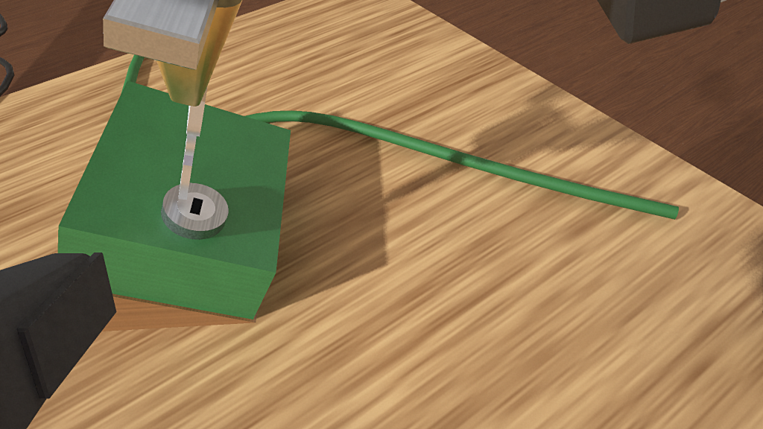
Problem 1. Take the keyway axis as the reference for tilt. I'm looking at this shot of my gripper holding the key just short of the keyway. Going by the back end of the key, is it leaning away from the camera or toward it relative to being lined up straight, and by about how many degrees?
Away from the camera, 11.5°
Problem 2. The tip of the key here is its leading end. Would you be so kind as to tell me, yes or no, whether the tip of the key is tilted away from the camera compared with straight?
No
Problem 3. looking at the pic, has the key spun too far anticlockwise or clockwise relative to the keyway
anticlockwise
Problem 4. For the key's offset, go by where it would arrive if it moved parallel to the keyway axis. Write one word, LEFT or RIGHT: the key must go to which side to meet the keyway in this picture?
RIGHT
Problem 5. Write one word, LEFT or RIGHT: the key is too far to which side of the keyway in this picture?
LEFT
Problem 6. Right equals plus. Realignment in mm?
5.2 mm
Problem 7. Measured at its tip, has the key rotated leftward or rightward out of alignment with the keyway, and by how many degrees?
Rightward, 4.7°
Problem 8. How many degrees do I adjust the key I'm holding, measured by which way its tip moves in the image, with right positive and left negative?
-4.7°
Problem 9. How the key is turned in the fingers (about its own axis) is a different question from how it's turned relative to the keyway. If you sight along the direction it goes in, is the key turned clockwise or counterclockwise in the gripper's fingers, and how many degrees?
Counterclockwise, 6.9 degrees
